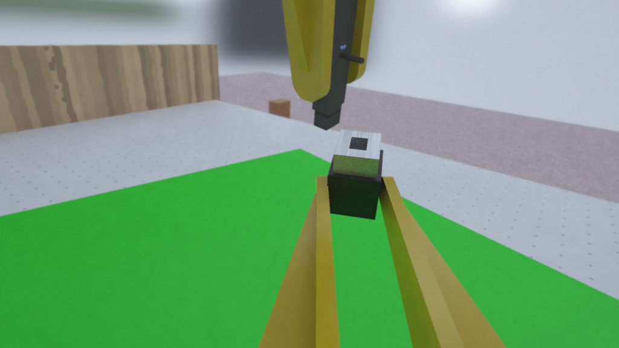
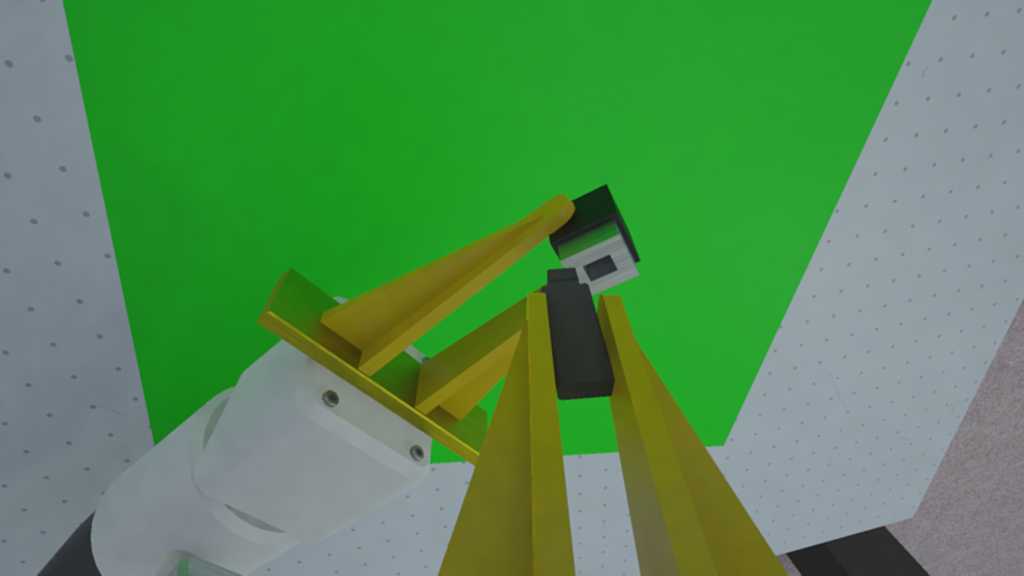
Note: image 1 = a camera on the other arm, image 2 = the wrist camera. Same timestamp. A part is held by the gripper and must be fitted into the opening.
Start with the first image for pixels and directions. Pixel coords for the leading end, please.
(326,124)

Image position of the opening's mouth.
(358,143)

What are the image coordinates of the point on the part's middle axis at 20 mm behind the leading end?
(333,55)

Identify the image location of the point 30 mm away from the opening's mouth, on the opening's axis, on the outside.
(368,48)

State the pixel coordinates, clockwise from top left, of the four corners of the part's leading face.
(313,125), (326,118), (339,123), (326,131)

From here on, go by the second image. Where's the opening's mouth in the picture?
(600,268)

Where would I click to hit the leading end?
(561,275)

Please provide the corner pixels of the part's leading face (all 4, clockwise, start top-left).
(546,269), (575,266), (574,282), (547,284)

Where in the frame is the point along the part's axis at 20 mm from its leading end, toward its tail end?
(574,335)

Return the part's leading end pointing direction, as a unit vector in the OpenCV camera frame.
[-0.07, -0.63, 0.77]

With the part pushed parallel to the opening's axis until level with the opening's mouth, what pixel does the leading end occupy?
(557,252)

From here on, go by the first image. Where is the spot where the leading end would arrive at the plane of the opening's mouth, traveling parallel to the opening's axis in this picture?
(325,152)

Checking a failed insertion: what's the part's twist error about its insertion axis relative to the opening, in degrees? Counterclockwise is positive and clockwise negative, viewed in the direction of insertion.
-26°

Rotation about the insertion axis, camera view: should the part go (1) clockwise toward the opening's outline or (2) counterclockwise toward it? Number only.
2

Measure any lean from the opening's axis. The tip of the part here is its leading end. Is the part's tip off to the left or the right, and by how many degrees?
The left, 4°

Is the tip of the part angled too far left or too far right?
Too far left

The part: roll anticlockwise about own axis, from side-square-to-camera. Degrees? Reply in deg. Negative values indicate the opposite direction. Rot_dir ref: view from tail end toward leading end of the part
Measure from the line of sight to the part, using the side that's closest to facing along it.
-33

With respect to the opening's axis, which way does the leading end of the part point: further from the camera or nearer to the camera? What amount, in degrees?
1° nearer

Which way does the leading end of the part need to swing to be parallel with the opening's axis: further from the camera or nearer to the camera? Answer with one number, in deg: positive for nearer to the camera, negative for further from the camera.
-1

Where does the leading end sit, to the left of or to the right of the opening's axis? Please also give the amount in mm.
10 mm left

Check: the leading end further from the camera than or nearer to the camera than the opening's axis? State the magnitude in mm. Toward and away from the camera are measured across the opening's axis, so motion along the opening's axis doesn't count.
7 mm nearer

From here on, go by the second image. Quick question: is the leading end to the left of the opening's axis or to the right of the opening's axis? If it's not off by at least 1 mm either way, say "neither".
Left

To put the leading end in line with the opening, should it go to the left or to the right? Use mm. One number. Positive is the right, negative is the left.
10
